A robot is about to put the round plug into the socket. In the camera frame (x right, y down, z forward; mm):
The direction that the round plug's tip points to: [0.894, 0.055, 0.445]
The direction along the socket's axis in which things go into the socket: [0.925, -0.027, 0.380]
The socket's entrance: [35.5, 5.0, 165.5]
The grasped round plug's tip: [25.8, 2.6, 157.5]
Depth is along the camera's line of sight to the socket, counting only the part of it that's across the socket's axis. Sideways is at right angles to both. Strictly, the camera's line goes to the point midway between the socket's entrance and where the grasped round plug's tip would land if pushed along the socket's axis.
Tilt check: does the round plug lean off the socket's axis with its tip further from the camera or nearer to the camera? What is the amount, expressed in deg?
further, 4°
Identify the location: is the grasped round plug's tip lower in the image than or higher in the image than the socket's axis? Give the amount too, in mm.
higher, 3 mm
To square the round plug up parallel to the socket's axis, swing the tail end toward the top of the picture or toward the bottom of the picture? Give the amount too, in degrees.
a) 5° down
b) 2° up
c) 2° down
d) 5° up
a
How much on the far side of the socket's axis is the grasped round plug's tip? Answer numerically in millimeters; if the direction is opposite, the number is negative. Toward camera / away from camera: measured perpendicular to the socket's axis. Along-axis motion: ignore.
-4
